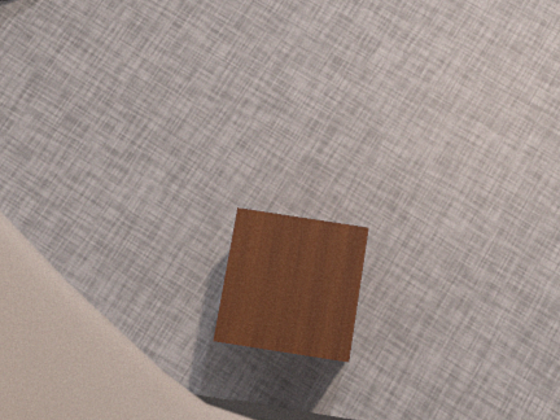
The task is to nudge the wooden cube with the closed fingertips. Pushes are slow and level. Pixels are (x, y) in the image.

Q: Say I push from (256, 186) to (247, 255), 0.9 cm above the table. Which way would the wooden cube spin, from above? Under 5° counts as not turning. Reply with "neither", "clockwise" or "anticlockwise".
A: anticlockwise

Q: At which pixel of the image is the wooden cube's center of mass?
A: (295, 288)

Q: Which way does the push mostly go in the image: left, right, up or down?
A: down
